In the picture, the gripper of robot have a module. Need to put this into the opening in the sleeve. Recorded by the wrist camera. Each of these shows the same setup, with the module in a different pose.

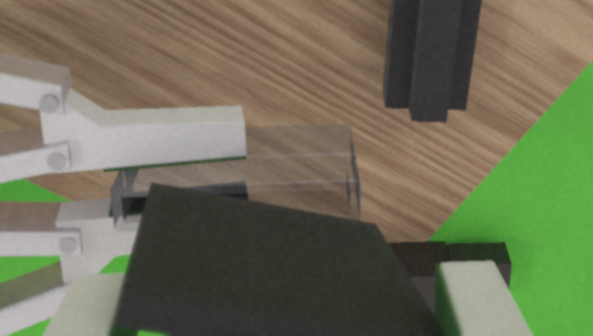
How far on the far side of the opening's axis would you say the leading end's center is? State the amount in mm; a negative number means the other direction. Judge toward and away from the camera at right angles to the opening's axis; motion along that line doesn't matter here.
-1.1

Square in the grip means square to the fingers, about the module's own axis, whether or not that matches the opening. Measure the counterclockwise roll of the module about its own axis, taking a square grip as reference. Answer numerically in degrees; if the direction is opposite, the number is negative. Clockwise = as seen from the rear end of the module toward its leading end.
-15

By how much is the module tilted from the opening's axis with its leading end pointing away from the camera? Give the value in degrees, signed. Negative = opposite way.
12

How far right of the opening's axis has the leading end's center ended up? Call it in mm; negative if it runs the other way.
6.7

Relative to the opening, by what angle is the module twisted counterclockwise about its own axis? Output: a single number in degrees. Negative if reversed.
-15

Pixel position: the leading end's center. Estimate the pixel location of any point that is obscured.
(262, 214)

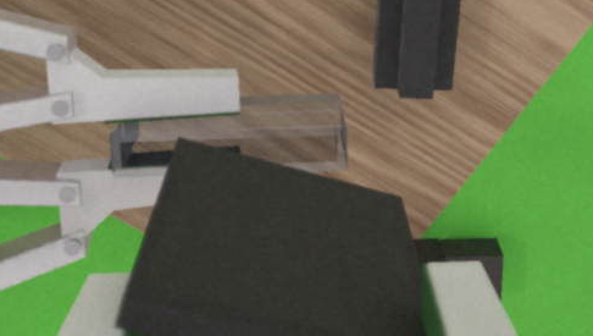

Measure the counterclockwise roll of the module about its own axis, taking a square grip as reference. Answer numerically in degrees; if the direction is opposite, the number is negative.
-18

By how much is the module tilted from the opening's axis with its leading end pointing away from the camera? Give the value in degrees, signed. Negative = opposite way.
-7

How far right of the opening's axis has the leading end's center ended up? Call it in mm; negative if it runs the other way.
15.5

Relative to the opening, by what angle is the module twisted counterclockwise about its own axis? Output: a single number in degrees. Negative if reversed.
-18

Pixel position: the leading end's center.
(287, 176)

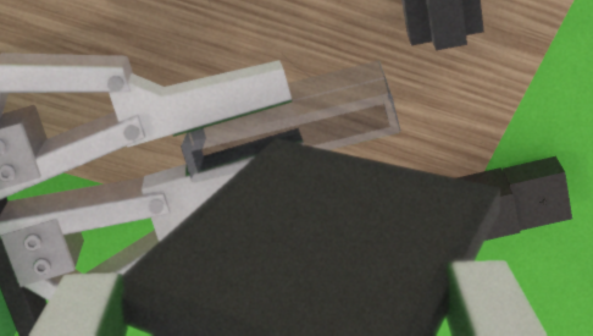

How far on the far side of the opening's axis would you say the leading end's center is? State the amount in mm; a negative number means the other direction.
-5.4

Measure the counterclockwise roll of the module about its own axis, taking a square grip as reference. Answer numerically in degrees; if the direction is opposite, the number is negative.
2

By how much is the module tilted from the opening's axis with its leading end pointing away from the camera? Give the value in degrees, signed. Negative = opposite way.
-7

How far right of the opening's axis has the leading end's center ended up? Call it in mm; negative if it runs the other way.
22.2

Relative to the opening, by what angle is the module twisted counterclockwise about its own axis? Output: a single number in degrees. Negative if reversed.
-14

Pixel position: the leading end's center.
(381, 171)

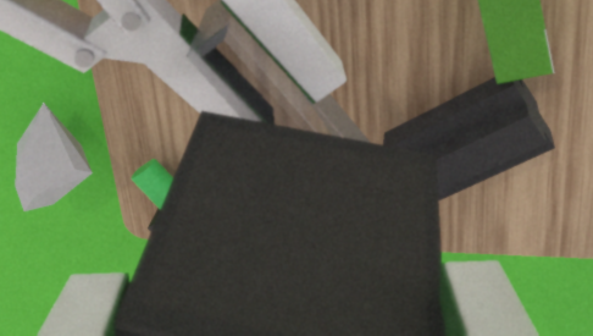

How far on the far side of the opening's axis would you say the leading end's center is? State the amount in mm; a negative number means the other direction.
-0.9

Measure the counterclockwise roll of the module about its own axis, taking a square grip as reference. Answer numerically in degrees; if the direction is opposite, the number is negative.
-10

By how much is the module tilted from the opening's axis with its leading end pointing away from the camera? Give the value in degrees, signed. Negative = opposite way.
-10

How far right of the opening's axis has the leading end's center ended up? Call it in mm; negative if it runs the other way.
6.7

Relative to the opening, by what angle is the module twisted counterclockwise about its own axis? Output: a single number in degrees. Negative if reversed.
43

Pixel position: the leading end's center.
(316, 141)

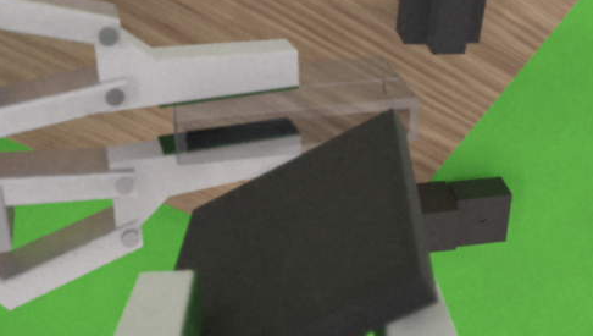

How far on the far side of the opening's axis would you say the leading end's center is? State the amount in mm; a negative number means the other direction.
4.2

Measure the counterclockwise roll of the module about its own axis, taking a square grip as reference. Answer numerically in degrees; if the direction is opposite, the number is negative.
29

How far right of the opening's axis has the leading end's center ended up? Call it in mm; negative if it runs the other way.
-4.2

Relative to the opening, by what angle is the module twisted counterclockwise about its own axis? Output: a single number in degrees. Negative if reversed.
29

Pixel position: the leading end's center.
(296, 168)
